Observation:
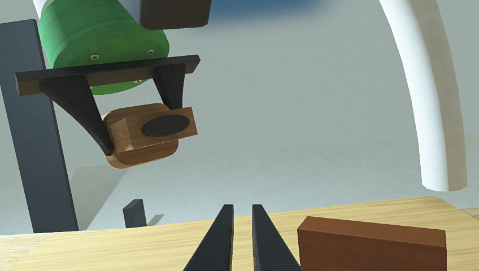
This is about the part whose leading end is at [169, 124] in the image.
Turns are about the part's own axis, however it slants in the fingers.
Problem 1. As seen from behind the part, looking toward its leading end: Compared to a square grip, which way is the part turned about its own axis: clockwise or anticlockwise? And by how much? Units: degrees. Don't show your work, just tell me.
1.6 deg anticlockwise
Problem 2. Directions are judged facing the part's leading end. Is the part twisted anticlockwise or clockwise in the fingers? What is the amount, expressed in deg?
1.6 deg clockwise
